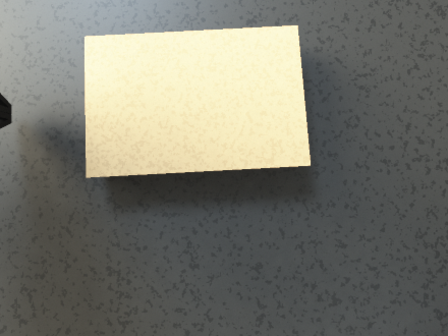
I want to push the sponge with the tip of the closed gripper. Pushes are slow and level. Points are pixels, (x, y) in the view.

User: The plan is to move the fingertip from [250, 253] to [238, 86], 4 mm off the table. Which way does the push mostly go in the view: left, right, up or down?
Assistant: up

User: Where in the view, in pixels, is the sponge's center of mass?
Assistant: [195, 103]

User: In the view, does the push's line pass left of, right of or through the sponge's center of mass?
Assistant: Right of it

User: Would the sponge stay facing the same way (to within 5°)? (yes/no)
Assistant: no
